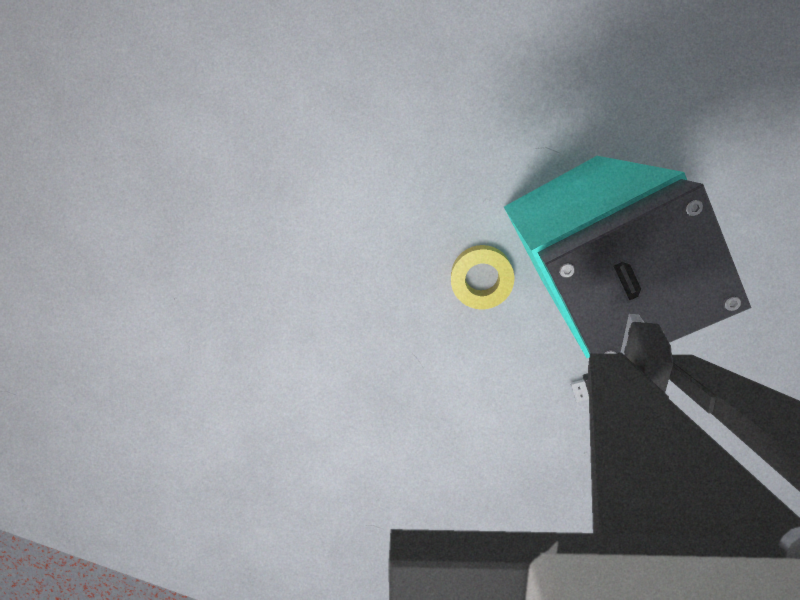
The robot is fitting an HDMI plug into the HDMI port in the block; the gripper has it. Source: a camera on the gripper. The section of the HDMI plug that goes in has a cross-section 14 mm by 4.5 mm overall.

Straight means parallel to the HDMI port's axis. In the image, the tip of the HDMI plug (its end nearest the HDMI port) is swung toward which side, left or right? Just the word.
right
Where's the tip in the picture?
(632, 334)
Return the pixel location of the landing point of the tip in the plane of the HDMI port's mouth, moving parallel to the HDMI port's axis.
(604, 302)
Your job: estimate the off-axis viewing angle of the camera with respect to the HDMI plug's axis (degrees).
30°
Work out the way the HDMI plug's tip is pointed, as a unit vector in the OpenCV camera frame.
[0.22, -0.42, 0.88]
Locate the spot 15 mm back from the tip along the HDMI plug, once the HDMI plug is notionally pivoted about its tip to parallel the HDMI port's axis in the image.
(651, 357)
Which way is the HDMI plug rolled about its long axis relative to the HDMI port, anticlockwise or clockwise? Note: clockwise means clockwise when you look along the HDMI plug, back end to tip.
Clockwise
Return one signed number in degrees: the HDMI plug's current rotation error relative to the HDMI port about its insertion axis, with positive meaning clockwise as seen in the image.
31
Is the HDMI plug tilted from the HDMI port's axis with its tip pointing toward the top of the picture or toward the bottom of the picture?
Up
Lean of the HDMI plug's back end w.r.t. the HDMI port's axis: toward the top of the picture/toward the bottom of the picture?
Down
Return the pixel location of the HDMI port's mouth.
(628, 280)
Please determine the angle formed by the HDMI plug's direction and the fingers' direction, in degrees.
14°
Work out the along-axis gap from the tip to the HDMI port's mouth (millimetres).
28.2 mm
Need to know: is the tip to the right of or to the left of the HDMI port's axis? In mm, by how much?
Left, 6.9 mm
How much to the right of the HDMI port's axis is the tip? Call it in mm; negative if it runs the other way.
-6.9
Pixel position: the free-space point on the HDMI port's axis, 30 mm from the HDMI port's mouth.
(664, 311)
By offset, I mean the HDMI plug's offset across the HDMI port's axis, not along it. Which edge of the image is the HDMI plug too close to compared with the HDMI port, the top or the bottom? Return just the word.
bottom
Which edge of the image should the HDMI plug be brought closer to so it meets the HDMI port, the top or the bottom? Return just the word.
top
